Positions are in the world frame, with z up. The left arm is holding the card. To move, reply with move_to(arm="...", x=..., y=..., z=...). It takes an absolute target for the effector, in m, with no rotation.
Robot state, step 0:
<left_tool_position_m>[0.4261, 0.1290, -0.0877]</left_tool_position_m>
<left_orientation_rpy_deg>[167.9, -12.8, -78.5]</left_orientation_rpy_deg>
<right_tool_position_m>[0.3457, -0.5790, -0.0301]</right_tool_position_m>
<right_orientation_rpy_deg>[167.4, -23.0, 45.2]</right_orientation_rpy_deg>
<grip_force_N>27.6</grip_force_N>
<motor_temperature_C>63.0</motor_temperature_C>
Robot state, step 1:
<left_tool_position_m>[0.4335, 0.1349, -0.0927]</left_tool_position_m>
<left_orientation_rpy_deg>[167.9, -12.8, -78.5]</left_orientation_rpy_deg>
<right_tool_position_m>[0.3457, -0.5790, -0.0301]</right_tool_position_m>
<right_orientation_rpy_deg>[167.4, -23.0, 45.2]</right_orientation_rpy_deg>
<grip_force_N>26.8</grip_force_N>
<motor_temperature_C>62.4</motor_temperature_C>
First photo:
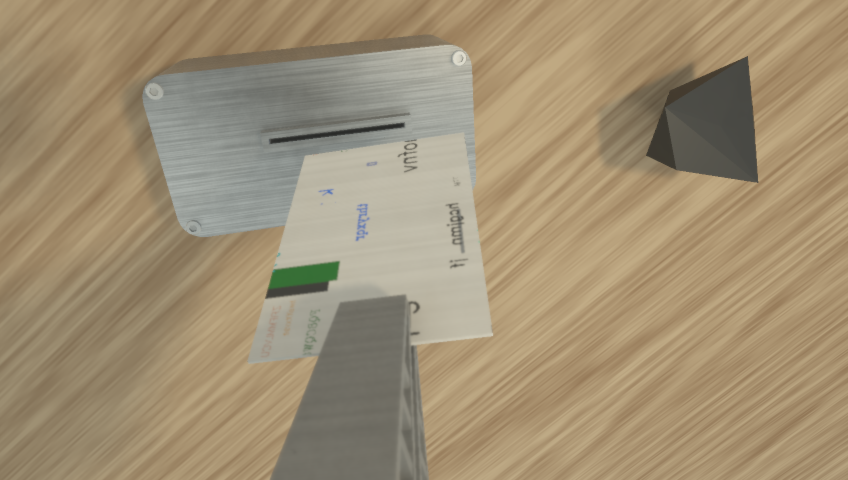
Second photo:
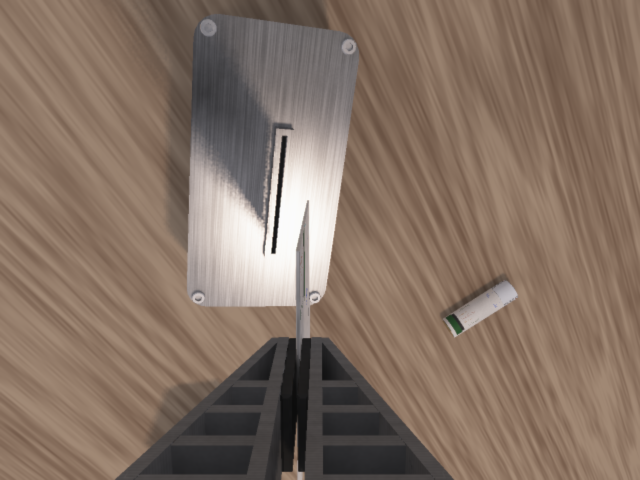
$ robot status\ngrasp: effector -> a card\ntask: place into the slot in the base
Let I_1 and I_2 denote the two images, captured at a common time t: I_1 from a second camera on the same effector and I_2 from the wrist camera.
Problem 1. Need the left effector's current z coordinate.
-0.0927
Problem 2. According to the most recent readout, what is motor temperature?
62.4 C
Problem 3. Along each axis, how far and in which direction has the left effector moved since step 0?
[0.0074, 0.0059, -0.0050]
